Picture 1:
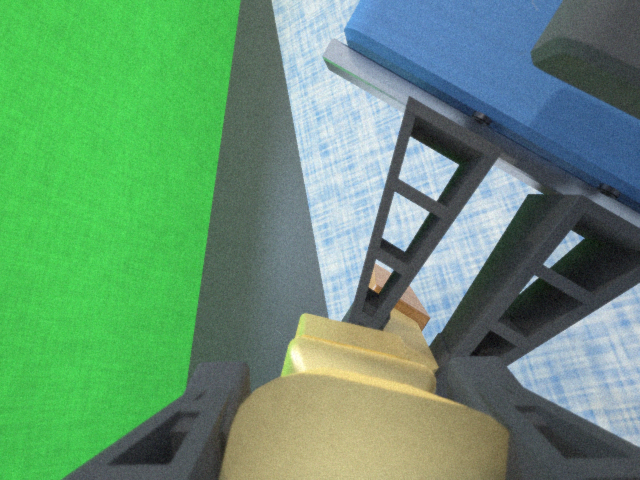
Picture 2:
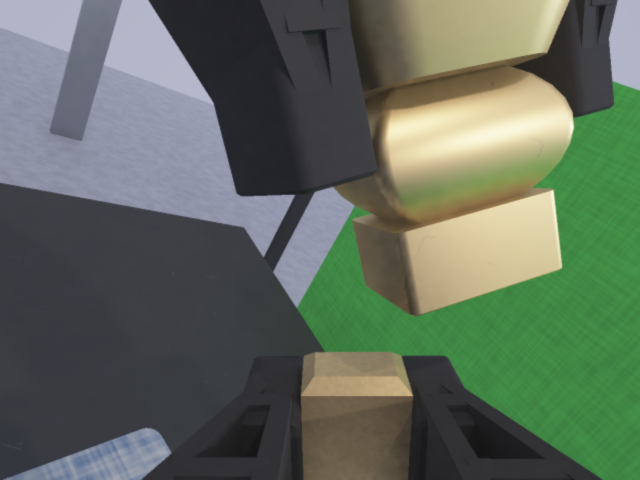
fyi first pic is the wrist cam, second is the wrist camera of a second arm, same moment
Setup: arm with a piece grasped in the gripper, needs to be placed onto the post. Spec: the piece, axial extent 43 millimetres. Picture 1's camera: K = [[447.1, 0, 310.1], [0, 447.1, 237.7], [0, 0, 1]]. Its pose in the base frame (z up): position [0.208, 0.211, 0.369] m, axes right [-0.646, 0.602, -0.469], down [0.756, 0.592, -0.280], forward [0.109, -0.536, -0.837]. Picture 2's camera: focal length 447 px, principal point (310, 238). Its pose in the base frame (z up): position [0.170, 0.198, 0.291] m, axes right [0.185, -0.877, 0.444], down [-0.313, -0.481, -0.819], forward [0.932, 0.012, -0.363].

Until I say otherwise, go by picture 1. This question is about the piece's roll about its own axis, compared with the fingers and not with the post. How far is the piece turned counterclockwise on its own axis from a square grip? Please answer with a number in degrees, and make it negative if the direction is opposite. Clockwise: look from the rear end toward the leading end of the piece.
-15.5
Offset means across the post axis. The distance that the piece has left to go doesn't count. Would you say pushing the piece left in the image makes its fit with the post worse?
Yes
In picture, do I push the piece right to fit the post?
Yes
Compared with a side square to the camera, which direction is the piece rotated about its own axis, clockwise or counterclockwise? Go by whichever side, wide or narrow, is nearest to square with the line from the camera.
Clockwise
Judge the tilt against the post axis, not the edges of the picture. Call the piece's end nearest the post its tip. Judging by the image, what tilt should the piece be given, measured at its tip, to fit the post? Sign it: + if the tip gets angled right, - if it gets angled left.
6.2°
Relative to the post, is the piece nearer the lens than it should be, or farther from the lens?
Nearer
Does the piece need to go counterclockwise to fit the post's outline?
No
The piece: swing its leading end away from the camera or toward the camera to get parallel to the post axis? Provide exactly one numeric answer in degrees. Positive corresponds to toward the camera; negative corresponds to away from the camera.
-11.7
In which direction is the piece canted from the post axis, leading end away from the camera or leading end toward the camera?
Toward
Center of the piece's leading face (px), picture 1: (342, 358)
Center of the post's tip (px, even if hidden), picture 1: (400, 368)
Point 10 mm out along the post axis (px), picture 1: (403, 382)
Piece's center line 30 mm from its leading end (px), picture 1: (352, 446)
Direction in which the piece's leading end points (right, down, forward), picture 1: [0.02, -0.23, 0.97]
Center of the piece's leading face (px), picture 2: (456, 277)
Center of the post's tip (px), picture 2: (354, 363)
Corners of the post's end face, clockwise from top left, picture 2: (315, 352), (391, 352), (397, 376), (314, 376)
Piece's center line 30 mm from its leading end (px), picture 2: (423, 75)
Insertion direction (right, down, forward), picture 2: [0.02, 0.95, 0.31]
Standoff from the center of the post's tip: 14 mm
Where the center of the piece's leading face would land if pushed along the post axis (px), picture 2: (449, 356)
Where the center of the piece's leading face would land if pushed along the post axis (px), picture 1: (345, 342)
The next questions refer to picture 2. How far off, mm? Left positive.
-15 mm
